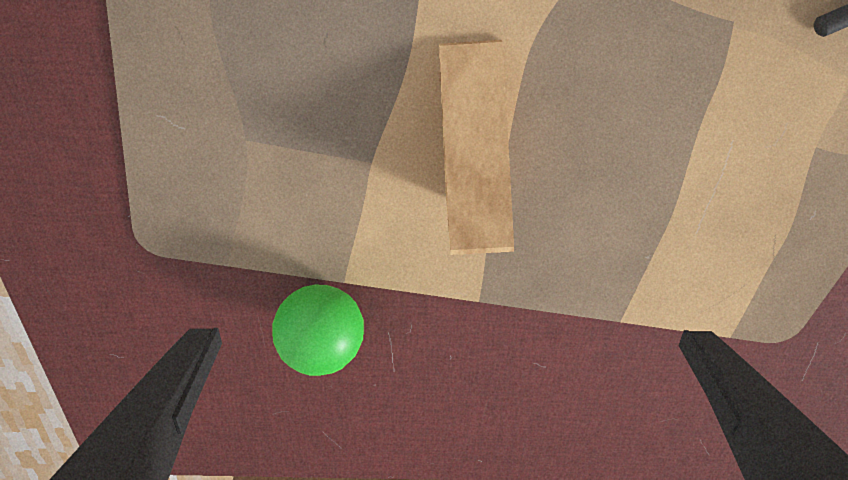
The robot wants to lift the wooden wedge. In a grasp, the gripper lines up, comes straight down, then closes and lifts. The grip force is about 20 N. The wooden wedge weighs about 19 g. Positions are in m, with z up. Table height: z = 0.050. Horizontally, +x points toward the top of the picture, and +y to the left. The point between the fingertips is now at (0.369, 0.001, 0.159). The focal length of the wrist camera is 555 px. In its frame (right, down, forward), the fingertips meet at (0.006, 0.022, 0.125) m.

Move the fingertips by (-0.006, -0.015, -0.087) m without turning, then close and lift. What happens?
It's held firmly, and lifts cleanly.

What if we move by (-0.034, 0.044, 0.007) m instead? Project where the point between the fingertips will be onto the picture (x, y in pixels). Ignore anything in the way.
(272, 457)

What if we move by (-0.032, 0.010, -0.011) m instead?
(409, 398)

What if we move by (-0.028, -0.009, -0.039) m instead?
(473, 319)

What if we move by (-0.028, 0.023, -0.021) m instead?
(363, 359)
